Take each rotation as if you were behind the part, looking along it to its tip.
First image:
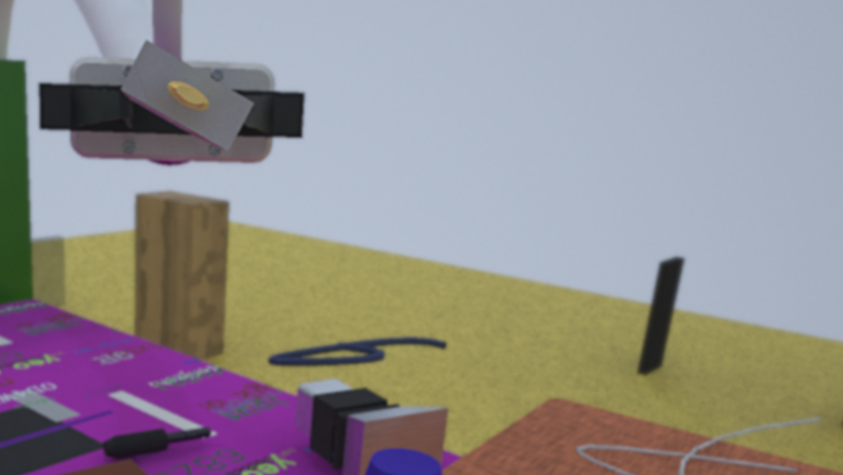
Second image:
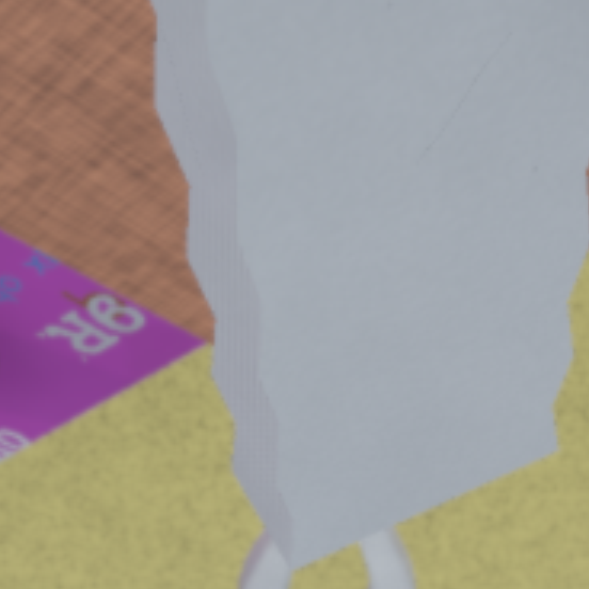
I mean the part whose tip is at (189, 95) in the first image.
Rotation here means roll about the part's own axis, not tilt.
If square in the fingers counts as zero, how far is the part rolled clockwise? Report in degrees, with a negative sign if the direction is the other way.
-27
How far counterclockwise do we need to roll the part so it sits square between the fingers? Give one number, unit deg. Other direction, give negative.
-27
